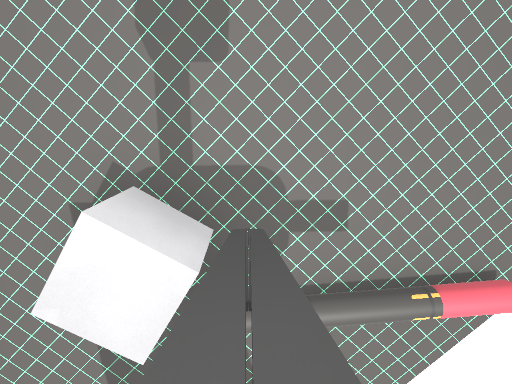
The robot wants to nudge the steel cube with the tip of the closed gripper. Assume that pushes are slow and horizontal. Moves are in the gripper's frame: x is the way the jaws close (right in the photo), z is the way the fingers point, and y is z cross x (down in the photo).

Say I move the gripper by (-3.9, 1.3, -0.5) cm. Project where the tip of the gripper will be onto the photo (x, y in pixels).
(149, 267)

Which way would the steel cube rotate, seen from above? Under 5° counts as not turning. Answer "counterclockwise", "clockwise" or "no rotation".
clockwise
